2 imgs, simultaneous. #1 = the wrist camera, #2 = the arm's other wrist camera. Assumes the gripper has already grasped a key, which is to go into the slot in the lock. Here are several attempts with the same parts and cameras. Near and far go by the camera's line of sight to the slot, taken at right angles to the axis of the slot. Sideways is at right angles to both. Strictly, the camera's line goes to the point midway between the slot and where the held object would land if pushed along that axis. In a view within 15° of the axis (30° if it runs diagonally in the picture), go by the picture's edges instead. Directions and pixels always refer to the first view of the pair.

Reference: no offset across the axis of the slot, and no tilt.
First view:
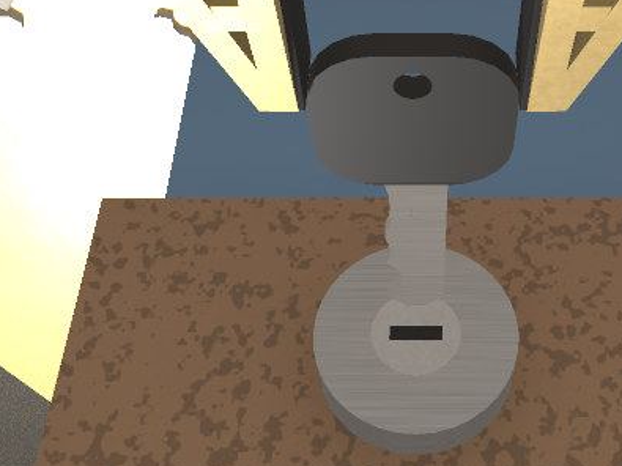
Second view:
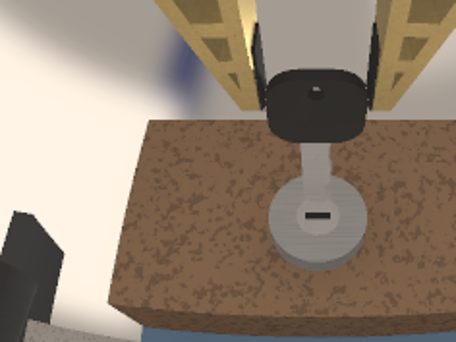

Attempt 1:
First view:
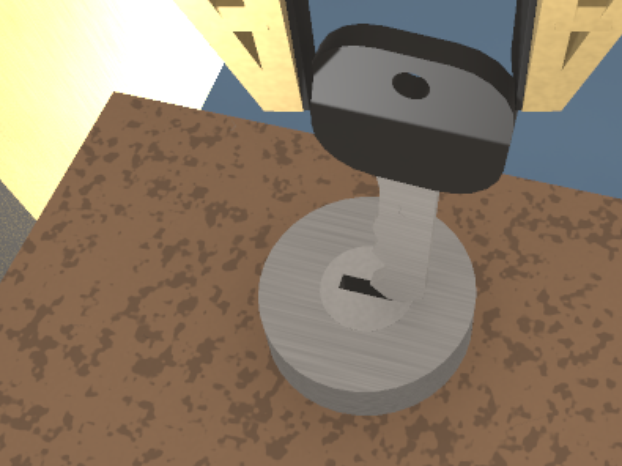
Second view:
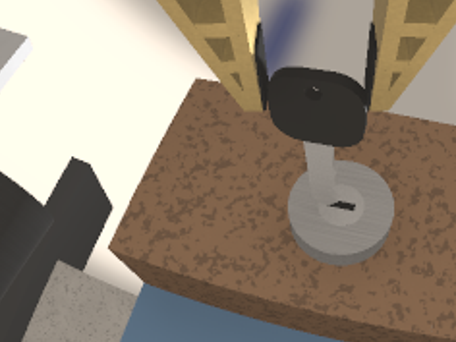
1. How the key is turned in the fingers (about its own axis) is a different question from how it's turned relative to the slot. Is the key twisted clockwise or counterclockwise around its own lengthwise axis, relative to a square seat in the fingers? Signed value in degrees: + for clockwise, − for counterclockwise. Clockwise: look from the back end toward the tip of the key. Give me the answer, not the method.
15
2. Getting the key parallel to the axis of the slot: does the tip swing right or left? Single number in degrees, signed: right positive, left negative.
3
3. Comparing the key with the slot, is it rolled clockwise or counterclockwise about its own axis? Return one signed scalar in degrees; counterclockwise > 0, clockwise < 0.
0
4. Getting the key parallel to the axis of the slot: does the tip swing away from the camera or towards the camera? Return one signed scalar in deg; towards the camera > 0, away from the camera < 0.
1
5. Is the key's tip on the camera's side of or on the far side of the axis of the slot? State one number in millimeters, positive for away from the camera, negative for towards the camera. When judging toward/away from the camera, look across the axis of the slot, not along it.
-1.5

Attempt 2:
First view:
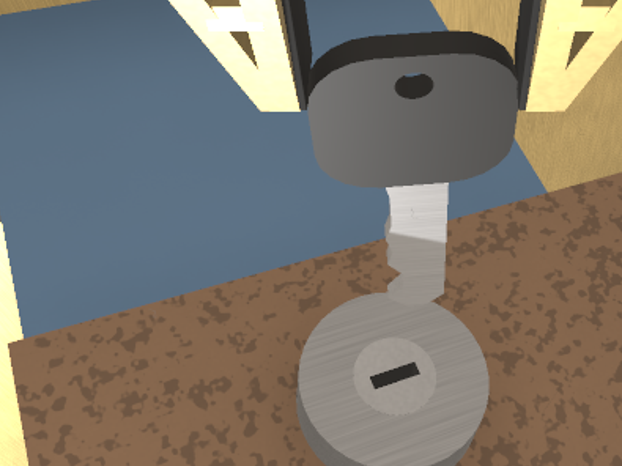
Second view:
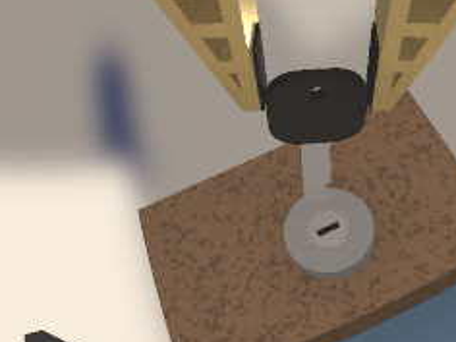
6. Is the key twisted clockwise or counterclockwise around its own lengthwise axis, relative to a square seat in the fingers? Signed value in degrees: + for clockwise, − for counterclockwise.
-5
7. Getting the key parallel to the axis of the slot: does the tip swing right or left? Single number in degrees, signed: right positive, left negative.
-7
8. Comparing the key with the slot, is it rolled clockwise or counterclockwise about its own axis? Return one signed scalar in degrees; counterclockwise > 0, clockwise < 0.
-18
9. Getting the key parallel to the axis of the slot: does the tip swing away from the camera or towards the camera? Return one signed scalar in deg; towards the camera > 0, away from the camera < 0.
5
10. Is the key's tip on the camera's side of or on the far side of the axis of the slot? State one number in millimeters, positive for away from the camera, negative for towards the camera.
0.0

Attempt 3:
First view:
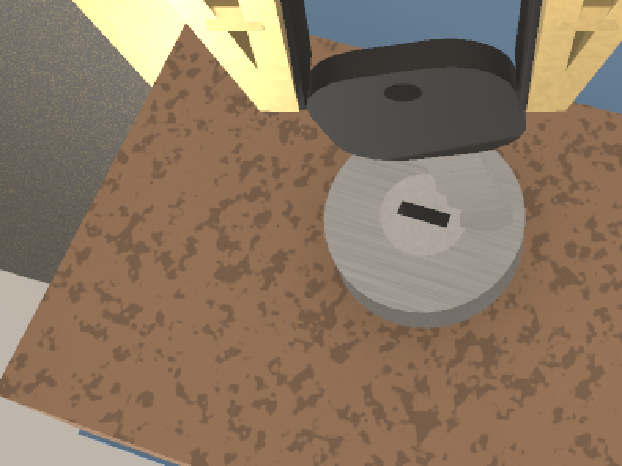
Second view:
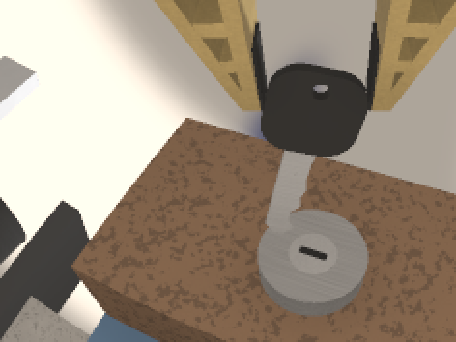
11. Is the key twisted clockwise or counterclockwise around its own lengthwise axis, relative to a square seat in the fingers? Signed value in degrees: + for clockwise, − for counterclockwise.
-1
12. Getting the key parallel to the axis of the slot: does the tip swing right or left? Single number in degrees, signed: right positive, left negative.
-11
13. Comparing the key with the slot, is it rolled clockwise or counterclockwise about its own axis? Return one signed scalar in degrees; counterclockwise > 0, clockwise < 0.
19
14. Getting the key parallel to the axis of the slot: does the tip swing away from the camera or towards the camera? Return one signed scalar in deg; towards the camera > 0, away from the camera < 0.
3
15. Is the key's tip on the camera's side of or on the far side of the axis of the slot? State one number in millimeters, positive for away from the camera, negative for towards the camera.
-4.6

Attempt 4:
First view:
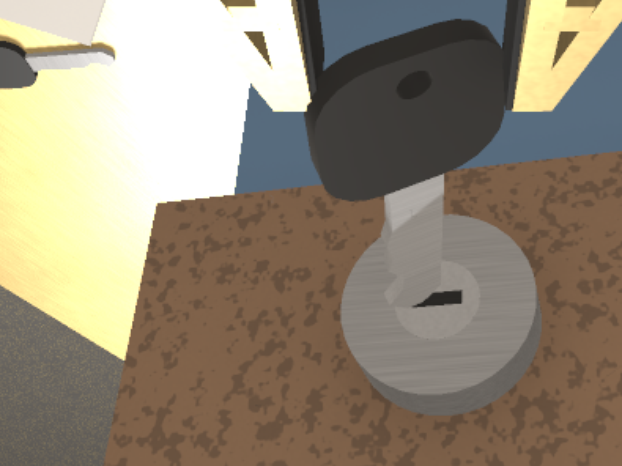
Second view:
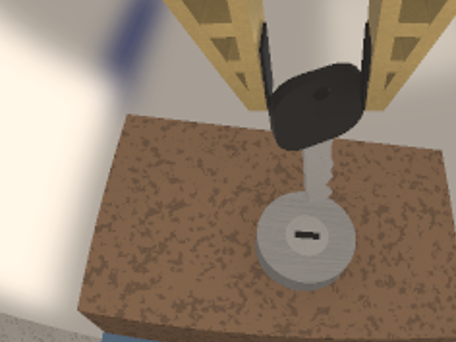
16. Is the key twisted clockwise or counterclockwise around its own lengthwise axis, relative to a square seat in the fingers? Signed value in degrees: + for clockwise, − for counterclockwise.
-24
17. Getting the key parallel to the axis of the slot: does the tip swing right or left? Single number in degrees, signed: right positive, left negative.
10
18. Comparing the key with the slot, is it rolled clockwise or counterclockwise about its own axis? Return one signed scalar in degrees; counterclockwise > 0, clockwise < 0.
24
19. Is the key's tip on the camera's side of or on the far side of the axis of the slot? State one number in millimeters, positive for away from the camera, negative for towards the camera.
-5.5
